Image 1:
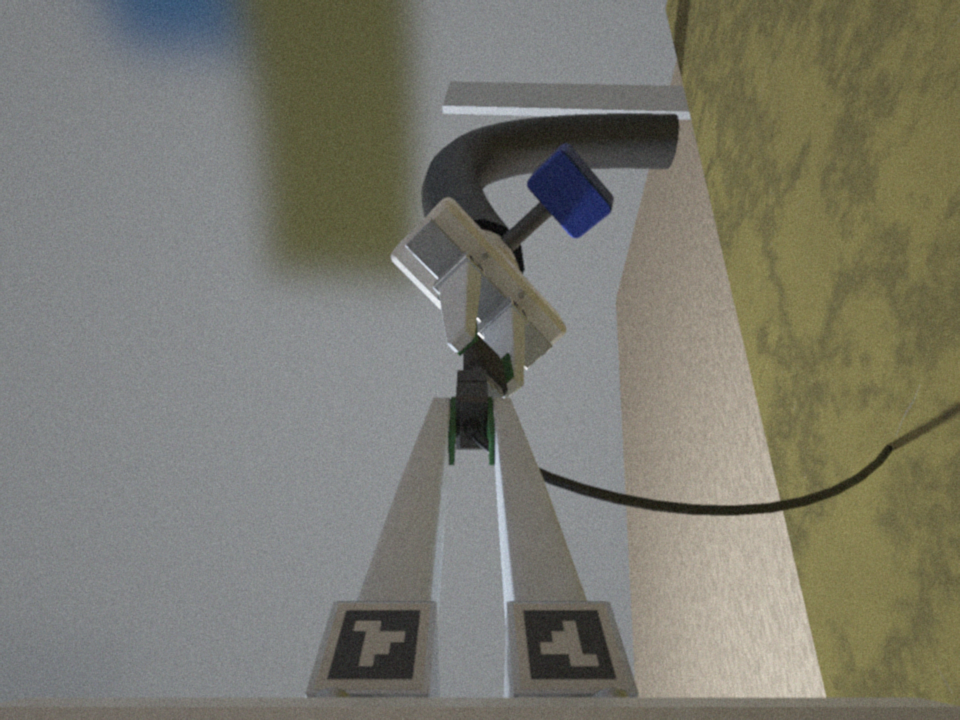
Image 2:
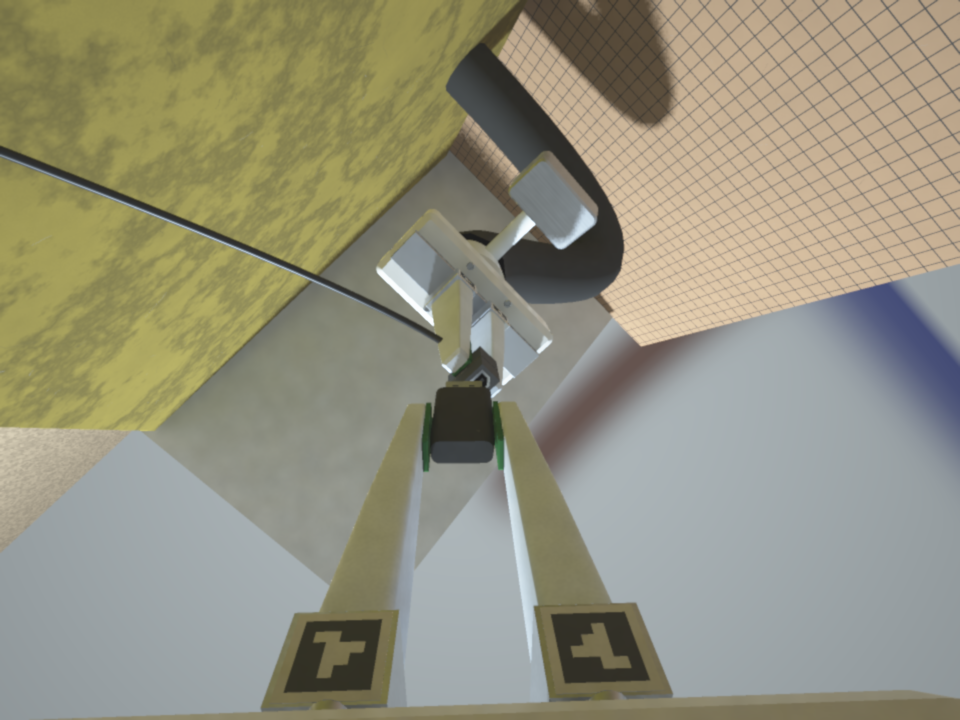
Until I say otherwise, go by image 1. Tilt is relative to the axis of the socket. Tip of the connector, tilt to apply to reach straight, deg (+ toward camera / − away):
-3°

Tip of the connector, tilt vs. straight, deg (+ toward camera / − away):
3°

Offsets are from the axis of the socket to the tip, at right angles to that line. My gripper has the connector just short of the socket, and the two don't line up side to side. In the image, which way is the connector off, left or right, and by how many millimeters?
Right, 5.6 mm

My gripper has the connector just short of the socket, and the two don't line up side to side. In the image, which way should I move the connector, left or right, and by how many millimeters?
Left, 5.6 mm

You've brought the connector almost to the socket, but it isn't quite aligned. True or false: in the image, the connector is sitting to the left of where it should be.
False
